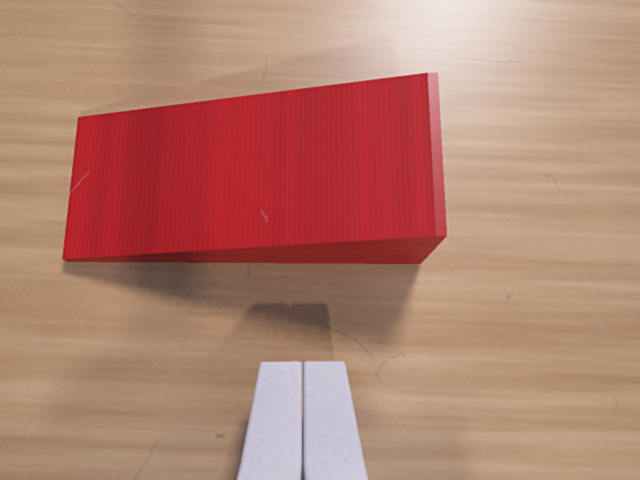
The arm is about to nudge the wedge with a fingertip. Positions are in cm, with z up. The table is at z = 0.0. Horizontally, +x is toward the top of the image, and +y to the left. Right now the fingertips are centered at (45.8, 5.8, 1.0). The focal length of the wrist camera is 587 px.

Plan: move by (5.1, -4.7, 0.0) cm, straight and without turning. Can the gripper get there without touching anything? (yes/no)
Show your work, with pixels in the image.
Path of the gripper's tip: (302, 377) to (524, 133)
Height above the table: 1.0 cm to 1.0 cm
After 2.9 cm, a finger hits the wedge at (434, 249).
Answer: no
